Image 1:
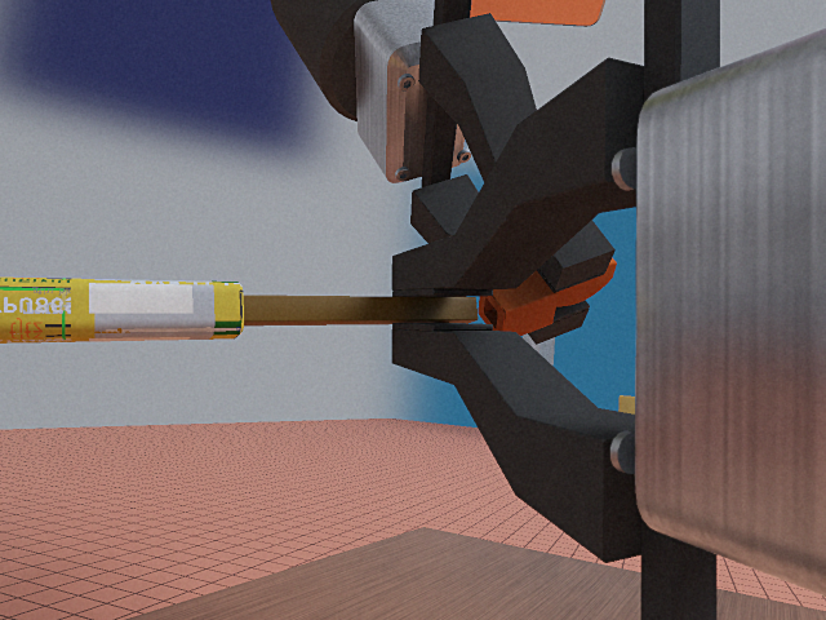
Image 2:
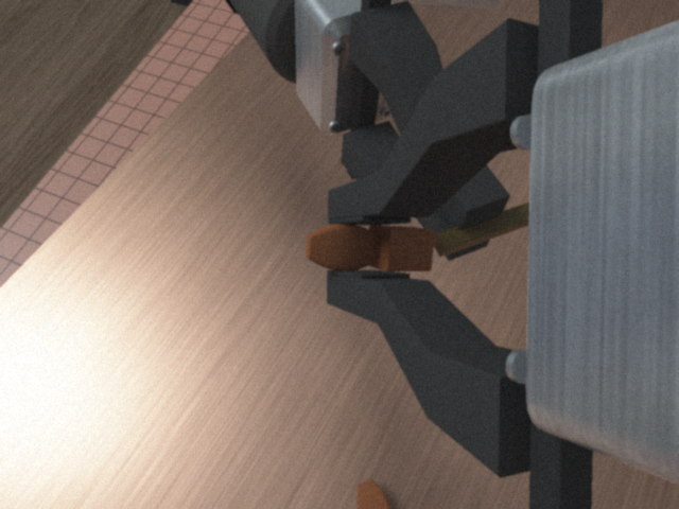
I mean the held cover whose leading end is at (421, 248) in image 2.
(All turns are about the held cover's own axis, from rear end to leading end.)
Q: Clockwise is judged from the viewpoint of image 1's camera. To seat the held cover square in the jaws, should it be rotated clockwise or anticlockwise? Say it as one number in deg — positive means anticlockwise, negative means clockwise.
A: -7.4
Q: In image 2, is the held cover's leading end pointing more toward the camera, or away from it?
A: away
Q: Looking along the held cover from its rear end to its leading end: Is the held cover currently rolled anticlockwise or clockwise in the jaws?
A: clockwise
